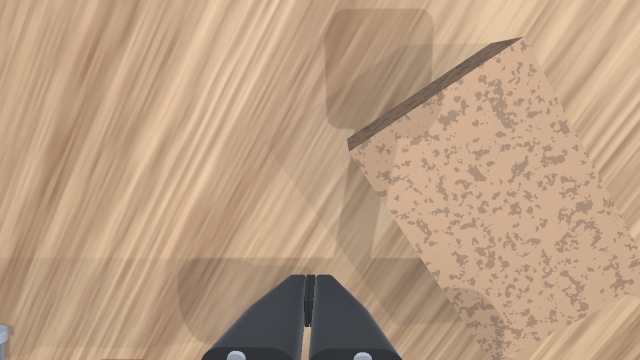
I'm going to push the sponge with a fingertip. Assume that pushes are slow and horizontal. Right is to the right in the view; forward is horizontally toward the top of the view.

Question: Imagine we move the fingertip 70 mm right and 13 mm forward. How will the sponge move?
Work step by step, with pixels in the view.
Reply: The push goes from (311, 286) to (490, 259).
In the view, it goes mostly right.
The center of mass is at (491, 205). Projected to the push's height, it's at (485, 200).
The push's line passes below the center of mass.
Pushing right, below the center of mass, turns it counterclockwise.
Answer: It slides, and turns counterclockwise by about 35° (seen from above).
